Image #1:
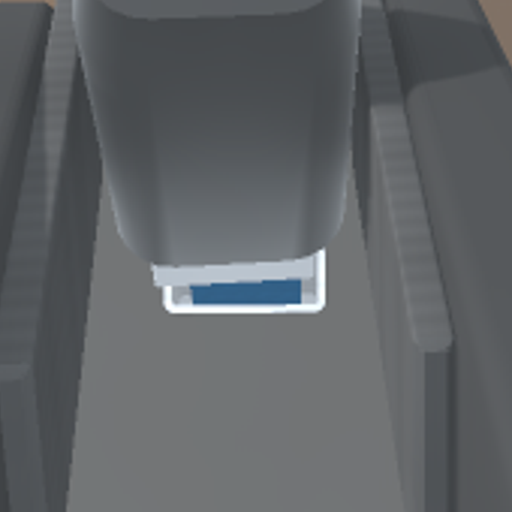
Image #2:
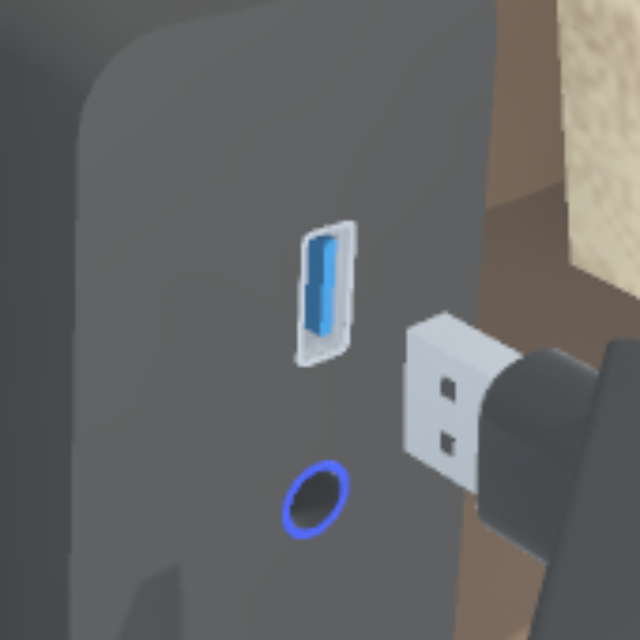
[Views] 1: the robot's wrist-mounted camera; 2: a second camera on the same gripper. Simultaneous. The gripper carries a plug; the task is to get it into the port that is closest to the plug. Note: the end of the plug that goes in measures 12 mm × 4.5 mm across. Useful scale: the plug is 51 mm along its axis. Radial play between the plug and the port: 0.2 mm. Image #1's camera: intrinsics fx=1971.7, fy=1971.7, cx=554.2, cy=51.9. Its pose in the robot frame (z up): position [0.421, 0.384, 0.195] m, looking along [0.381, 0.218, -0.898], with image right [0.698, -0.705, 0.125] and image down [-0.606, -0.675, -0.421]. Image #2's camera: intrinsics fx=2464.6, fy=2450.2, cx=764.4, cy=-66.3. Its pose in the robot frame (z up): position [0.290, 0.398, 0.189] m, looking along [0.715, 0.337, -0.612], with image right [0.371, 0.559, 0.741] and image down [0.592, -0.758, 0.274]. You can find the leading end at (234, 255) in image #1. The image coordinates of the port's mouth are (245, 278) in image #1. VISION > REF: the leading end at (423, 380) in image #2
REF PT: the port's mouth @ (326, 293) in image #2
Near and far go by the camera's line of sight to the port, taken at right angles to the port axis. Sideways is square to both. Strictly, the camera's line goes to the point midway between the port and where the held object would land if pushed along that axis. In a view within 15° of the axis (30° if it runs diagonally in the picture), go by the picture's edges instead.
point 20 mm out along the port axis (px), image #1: (241, 195)
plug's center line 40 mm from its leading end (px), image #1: (220, 29)
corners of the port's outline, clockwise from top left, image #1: (173, 252), (318, 250), (318, 304), (171, 306)
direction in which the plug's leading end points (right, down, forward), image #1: [-0.13, 0.42, 0.90]
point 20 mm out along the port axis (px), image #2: (473, 378)
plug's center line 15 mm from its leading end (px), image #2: (544, 451)
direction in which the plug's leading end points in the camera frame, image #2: [-0.74, -0.27, 0.61]
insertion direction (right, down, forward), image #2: [-0.74, -0.27, 0.61]
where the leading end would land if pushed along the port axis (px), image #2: (288, 301)
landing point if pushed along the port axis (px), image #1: (238, 326)

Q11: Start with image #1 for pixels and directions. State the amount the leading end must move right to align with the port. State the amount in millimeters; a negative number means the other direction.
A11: 0.8

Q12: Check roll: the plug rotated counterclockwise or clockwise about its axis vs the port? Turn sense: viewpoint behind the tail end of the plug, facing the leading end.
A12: counterclockwise

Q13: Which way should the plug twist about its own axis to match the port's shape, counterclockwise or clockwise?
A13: clockwise

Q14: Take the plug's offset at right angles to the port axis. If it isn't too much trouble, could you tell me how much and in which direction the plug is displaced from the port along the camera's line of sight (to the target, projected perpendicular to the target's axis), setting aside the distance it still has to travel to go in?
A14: 4.3 mm toward the camera

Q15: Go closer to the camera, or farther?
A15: Farther.

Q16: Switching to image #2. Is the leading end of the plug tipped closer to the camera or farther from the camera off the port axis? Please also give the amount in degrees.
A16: 0.0 degrees
